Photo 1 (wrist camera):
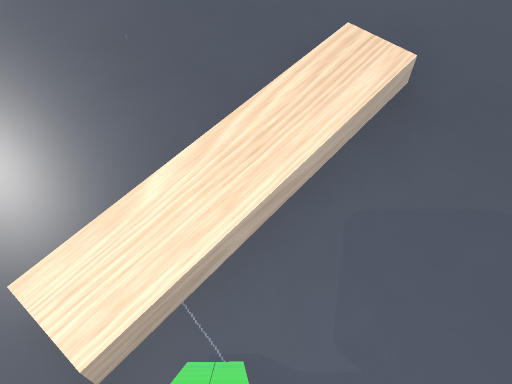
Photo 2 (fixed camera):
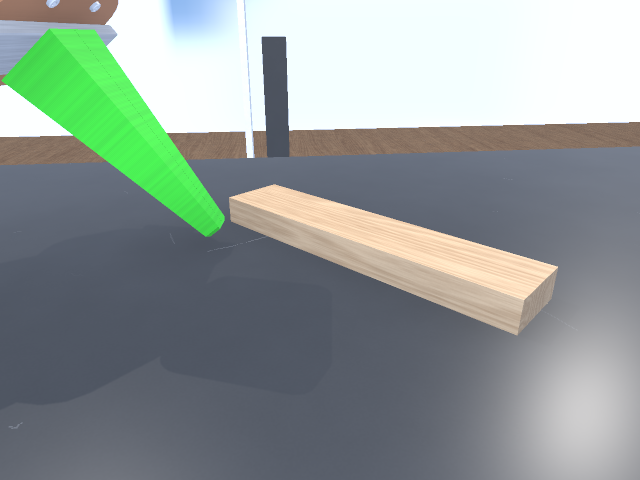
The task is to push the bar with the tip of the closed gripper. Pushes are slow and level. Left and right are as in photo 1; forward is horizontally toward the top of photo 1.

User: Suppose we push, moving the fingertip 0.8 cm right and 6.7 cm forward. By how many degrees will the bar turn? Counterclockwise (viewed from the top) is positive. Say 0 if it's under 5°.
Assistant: -14

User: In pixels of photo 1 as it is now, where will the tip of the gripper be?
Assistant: (250, 164)
